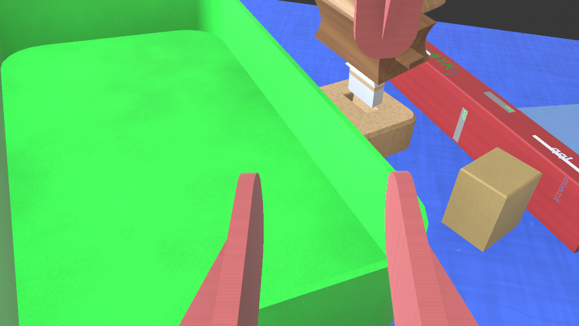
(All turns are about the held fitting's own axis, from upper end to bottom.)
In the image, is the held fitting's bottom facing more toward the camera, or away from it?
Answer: away

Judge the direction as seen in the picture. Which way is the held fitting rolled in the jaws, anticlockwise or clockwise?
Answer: anticlockwise
